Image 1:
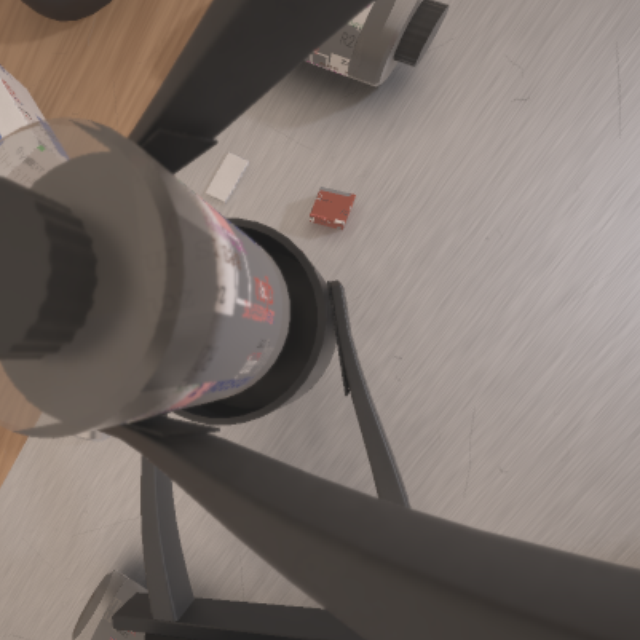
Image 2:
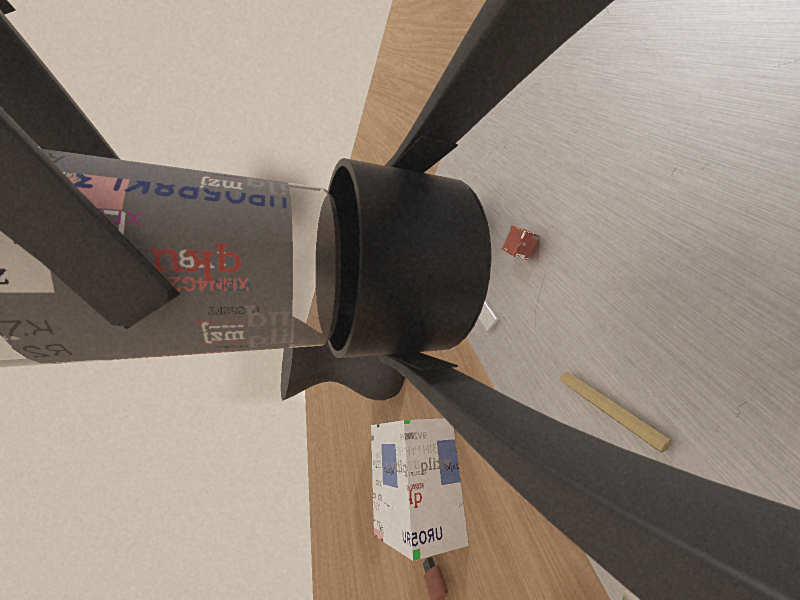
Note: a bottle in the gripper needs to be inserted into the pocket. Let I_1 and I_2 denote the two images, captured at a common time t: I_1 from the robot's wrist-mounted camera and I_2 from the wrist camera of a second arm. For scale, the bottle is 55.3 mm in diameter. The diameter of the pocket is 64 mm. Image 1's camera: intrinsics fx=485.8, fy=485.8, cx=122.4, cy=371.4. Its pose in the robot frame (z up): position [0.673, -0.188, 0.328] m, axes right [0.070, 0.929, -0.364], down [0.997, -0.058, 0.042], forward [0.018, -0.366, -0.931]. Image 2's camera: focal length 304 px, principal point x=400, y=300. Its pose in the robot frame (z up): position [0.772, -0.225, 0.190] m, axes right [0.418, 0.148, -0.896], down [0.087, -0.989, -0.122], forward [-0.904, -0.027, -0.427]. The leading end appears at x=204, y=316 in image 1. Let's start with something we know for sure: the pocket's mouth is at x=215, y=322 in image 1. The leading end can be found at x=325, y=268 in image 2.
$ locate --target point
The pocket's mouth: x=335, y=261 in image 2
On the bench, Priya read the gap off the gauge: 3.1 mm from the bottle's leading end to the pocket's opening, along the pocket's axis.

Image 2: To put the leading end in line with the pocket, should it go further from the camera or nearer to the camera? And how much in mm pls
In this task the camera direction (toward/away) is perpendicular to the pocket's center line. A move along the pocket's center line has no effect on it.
nearer, 2.1 mm
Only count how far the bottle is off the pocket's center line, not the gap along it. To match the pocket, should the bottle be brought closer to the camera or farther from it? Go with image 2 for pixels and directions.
Closer
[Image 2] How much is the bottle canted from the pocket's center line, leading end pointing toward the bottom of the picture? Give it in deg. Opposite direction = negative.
-0.6
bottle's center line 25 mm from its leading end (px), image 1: x=174, y=310
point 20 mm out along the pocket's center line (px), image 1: x=194, y=318
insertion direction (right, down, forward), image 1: [0.48, -0.02, 0.88]
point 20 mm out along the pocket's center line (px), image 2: x=275, y=258
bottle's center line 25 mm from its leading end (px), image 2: x=248, y=266
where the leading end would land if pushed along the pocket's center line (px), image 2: x=333, y=268
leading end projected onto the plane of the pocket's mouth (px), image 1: x=207, y=317
